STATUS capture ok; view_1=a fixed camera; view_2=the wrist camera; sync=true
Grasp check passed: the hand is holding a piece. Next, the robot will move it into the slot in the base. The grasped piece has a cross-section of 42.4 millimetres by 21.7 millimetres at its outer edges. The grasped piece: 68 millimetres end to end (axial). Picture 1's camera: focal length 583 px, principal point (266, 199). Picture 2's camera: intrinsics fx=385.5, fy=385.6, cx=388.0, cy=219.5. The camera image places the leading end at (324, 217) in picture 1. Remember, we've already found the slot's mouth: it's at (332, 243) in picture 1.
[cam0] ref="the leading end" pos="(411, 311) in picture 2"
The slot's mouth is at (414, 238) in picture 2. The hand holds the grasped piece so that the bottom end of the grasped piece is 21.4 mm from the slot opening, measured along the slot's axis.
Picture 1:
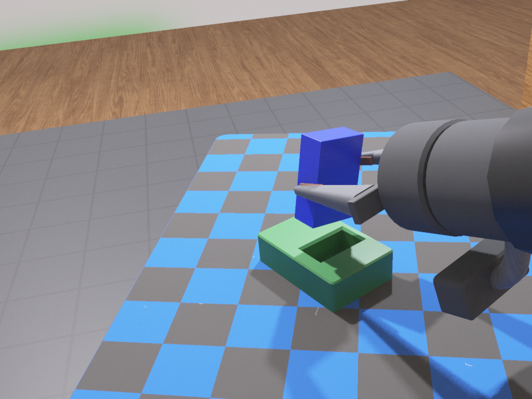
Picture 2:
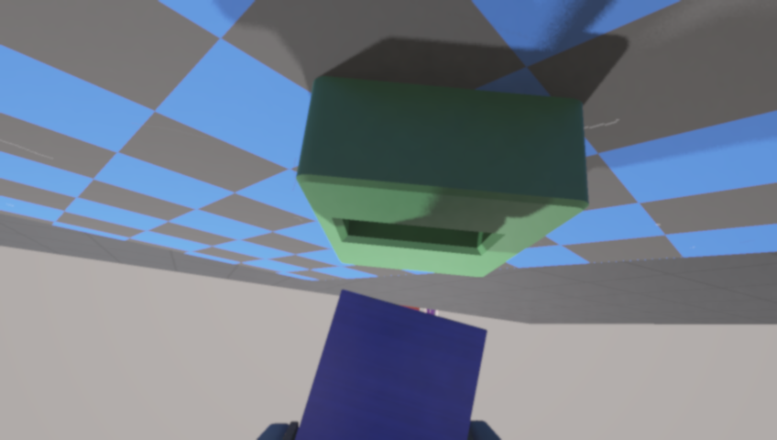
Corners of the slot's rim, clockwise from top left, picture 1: (301, 248), (342, 227), (362, 238), (320, 260)
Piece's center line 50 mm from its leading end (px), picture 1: (330, 156)
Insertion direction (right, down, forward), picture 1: [0.08, 0.87, 0.48]
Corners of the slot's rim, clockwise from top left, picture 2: (339, 220), (496, 235), (477, 253), (346, 241)
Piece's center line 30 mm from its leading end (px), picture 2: (385, 415)
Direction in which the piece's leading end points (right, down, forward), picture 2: [0.27, -0.92, 0.29]
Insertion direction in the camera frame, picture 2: [0.10, -0.95, 0.30]
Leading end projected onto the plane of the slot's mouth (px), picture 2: (416, 244)
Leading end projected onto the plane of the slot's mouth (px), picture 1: (325, 240)
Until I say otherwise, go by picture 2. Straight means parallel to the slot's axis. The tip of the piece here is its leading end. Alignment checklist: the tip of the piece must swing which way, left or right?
left
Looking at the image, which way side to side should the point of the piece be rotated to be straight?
Left
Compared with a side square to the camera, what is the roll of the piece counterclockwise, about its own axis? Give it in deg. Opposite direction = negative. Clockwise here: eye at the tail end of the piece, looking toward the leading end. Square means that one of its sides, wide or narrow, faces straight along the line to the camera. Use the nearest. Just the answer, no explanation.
-3
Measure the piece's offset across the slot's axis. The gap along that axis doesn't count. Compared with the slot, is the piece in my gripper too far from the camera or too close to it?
It's too far from the camera.
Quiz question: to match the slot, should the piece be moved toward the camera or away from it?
Toward it
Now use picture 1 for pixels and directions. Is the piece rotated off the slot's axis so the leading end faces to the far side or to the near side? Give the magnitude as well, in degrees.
Near side, 7°
